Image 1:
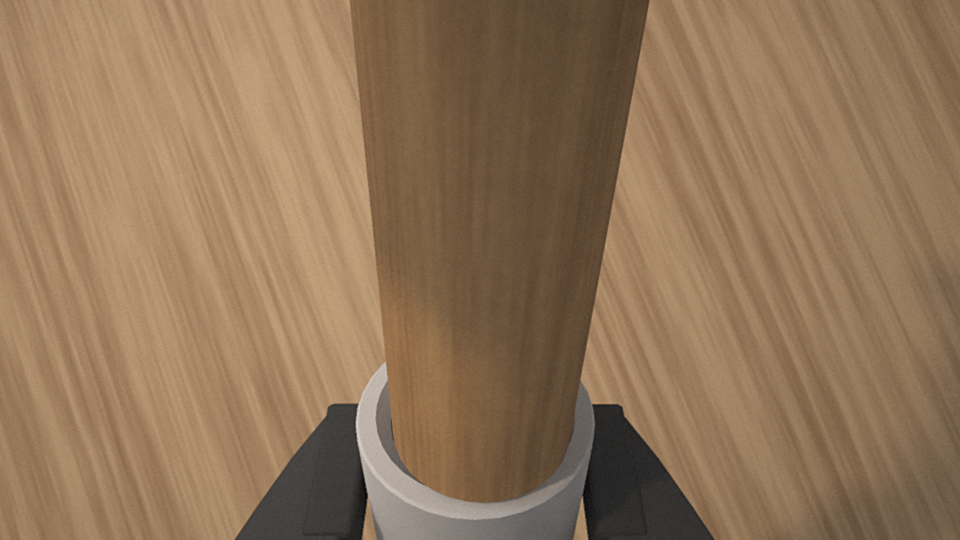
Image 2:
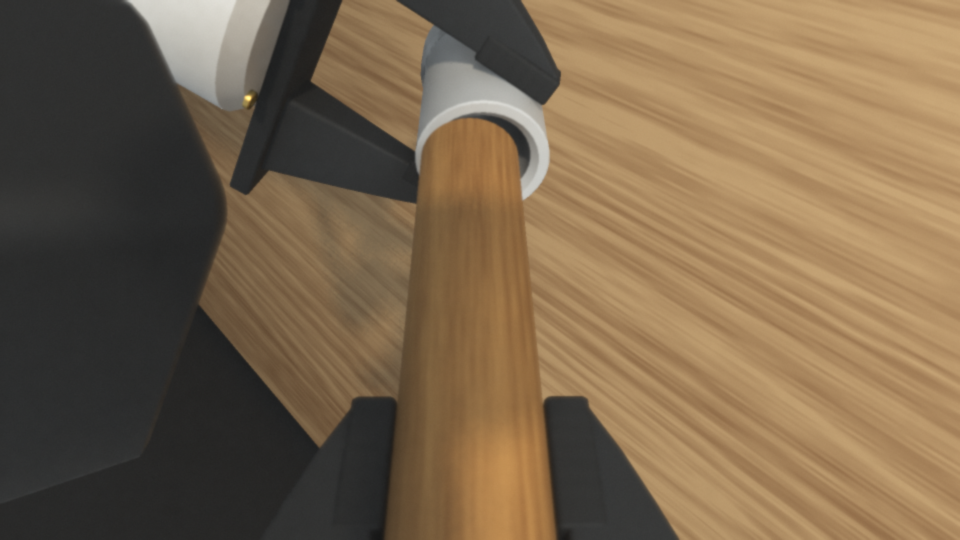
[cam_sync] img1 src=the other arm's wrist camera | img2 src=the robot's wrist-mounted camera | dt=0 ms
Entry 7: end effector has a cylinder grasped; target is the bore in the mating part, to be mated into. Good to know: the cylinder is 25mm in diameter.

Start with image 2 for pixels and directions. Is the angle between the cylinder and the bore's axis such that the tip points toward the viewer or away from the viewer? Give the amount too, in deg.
1° toward
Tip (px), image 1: (481, 422)
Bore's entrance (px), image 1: (475, 405)
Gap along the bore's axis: 0.4 mm
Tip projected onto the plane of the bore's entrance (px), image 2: (469, 159)

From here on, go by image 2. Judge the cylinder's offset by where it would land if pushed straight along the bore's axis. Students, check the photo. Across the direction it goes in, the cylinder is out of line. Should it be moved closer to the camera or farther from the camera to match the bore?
Farther
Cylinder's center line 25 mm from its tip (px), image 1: (487, 278)
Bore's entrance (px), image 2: (482, 162)
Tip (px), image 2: (469, 160)
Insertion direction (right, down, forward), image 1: [-0.01, 0.82, 0.58]
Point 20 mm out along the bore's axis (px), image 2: (483, 213)
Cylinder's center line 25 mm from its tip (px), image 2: (469, 228)
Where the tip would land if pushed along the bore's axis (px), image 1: (481, 424)
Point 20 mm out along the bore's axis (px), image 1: (475, 299)

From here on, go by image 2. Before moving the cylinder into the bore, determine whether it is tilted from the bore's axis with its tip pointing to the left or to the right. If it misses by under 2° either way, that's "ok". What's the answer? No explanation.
ok

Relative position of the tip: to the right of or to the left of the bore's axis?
Left

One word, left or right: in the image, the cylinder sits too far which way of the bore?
left

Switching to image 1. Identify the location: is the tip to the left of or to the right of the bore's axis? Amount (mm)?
0.9 mm right

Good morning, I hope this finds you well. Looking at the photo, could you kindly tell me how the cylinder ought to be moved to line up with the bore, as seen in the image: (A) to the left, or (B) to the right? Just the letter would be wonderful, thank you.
A
